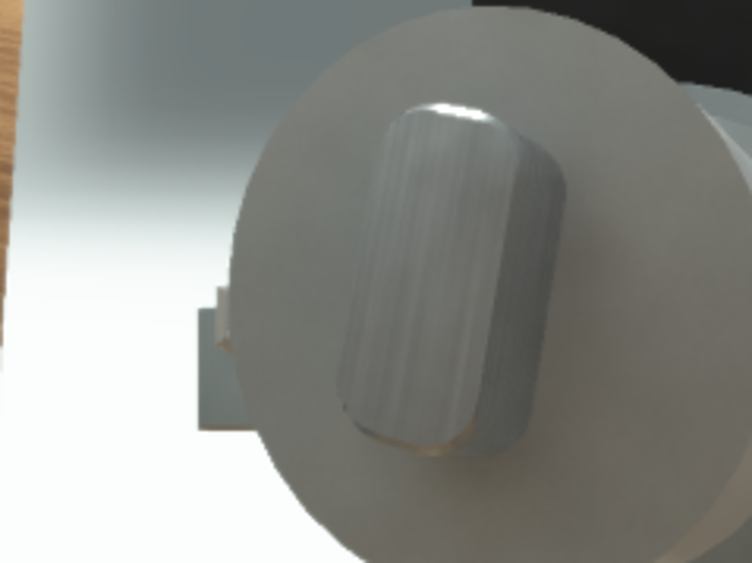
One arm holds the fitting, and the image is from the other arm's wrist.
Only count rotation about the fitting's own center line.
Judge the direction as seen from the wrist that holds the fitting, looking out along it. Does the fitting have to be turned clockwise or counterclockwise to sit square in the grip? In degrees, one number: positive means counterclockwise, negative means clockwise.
-15

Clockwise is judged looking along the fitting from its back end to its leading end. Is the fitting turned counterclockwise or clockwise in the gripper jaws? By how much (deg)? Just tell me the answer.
Counterclockwise, 15°

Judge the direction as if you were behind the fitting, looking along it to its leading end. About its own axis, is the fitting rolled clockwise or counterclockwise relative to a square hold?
Counterclockwise
